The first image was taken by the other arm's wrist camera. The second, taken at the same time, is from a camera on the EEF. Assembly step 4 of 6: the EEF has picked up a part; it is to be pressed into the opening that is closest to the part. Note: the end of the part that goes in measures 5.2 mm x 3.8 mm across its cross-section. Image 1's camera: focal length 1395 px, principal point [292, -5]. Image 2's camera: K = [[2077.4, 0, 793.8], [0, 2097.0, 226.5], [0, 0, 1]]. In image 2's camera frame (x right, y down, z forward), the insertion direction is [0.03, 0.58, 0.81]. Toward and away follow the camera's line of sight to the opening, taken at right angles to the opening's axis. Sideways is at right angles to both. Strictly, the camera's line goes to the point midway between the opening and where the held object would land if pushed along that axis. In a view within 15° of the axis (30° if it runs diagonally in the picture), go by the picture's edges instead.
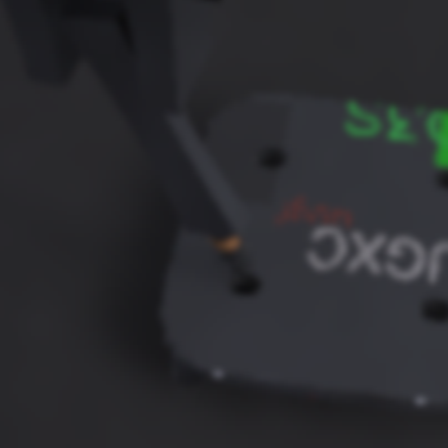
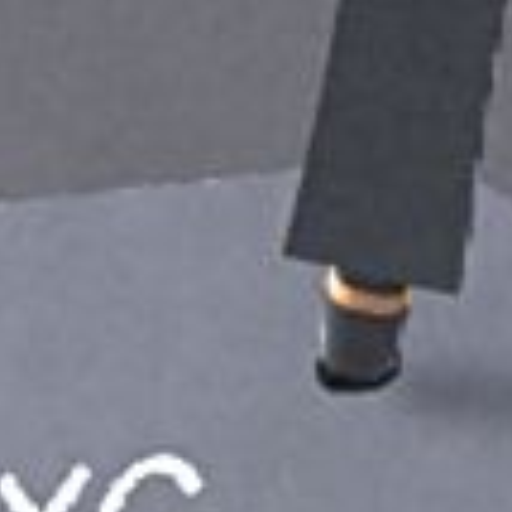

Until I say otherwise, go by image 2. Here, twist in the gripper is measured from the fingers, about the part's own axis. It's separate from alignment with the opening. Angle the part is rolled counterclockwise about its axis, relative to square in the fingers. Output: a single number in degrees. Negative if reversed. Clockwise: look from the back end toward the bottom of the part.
-4

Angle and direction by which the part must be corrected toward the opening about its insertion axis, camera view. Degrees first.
12° counterclockwise

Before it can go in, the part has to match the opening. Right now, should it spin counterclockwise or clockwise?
counterclockwise

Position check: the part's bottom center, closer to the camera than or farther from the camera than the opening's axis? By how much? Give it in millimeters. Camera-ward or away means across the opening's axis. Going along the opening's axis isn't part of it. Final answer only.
closer, 2 mm

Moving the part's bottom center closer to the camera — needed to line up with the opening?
no

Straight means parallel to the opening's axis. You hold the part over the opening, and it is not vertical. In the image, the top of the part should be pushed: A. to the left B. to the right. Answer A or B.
A

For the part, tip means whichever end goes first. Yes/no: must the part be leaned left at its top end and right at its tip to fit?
yes
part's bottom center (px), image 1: [241, 265]
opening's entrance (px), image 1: [244, 284]
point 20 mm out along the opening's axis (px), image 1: [239, 218]
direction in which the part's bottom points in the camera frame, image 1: [0.31, 0.69, 0.65]
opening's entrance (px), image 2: [358, 364]
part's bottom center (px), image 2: [357, 355]
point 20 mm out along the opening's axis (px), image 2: [291, 185]
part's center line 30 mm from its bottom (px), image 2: [414, 55]
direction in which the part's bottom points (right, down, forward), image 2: [-0.26, 0.59, 0.76]
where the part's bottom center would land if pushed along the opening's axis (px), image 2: [368, 382]
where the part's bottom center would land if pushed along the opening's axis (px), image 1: [242, 276]
